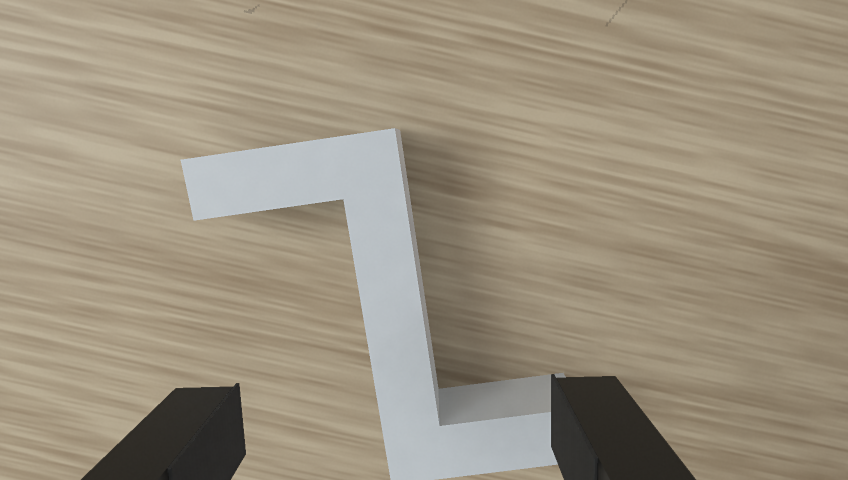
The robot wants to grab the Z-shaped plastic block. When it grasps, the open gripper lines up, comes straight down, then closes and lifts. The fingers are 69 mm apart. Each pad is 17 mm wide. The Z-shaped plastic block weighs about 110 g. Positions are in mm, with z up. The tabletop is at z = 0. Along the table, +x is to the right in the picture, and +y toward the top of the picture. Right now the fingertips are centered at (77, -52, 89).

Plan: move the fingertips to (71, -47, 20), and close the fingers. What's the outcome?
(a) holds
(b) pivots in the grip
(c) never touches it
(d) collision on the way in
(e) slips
a
